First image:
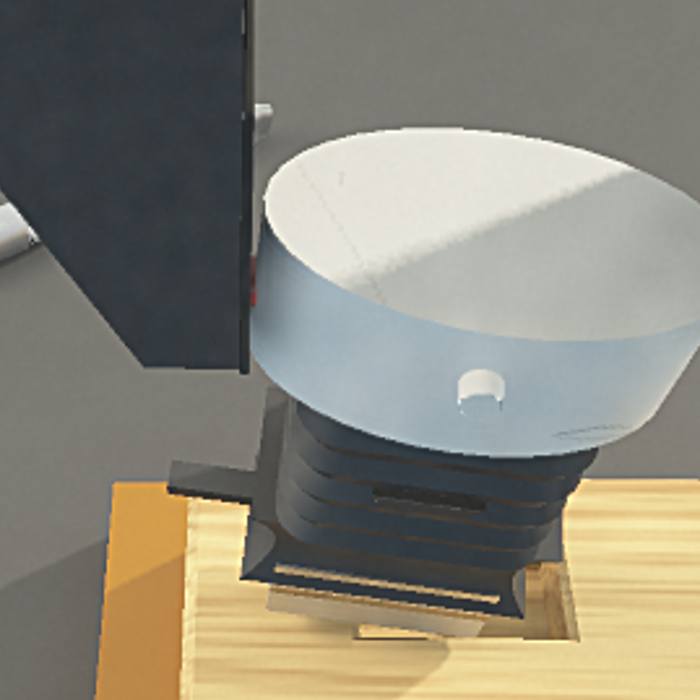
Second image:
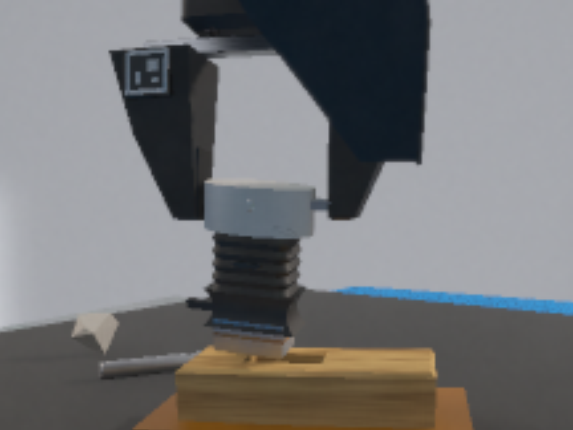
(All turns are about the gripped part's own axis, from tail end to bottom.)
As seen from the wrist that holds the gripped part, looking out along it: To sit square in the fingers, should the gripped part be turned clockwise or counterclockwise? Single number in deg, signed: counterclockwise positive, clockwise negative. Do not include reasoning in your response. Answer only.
6
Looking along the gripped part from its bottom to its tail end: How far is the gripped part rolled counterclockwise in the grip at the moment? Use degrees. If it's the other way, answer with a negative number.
6
